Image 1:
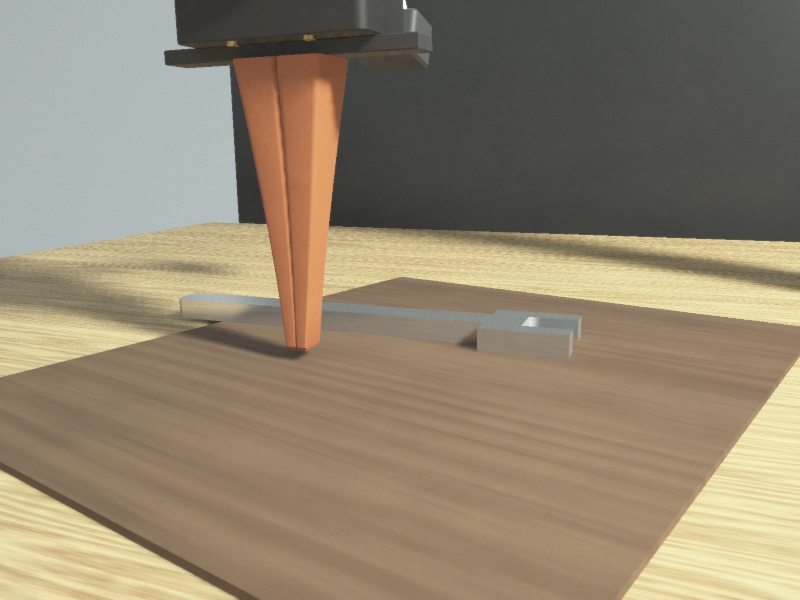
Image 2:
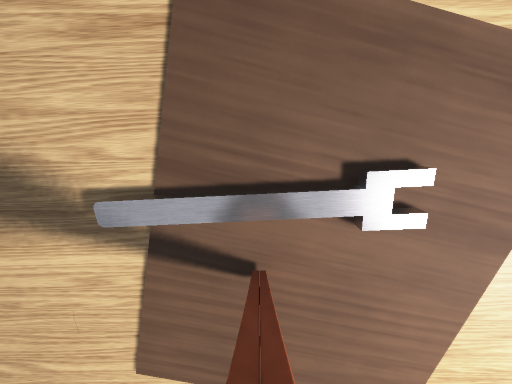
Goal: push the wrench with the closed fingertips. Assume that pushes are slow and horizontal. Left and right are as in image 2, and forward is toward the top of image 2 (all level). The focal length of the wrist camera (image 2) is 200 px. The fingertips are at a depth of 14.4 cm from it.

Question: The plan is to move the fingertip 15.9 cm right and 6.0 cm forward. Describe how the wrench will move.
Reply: It slides along with almost no turn.
